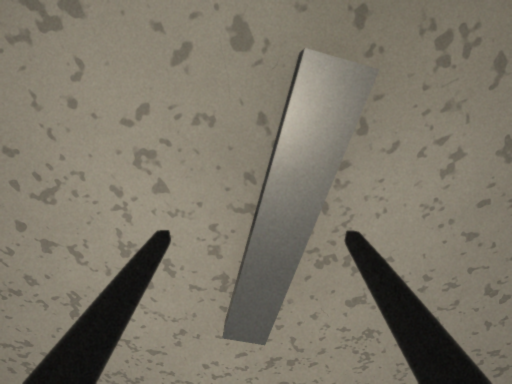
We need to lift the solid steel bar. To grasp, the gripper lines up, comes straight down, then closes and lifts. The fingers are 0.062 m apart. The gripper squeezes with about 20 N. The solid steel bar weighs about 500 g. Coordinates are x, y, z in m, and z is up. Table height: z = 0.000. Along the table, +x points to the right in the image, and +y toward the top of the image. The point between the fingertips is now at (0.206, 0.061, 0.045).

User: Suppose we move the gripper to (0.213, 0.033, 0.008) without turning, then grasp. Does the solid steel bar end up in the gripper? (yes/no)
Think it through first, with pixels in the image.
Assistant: Open fingertips: (213, 237) and (326, 238)
Their height above the table: 0.008 m
Way in: clear.
The fingers overlap it by 0.005 m from their tips.
Width at the pads: 0.031 m
Once gripped, the pads press on it about 15° from head-on.
Weight: about 500 g
Center of mass: (278, 234), 0.001 m horizontally from the middle of where it's gripped
The pads can hold that.
Answer: yes

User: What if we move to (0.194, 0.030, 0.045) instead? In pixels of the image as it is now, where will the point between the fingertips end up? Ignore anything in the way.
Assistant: (228, 297)

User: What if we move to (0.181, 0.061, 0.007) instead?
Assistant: (209, 191)

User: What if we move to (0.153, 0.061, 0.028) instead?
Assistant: (132, 212)
